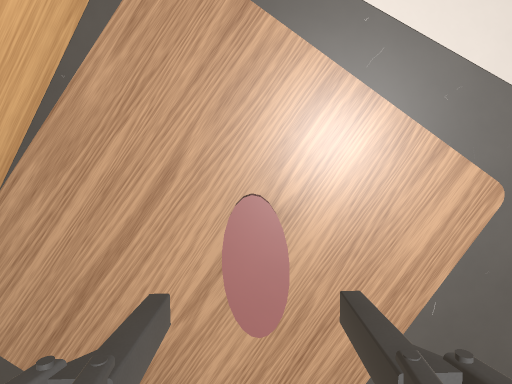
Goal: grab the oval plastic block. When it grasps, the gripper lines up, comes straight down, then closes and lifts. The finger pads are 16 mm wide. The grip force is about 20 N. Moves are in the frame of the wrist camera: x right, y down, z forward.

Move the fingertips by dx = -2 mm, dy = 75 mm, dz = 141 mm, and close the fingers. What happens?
A finger catches its edge, and pushes it aside.

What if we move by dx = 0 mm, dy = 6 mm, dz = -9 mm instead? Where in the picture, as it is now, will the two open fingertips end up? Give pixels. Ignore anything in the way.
(164, 332) and (345, 329)

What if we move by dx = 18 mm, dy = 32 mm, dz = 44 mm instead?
(221, 334) and (350, 332)

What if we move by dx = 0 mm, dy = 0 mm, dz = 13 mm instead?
(177, 299) and (332, 297)

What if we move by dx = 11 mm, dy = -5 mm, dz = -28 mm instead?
(179, 324) and (389, 321)

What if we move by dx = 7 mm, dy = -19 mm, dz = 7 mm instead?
(188, 265) and (350, 263)

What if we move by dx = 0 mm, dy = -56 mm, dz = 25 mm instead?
(183, 188) and (327, 186)

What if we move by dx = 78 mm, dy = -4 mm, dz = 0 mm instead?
(340, 300) and (509, 297)
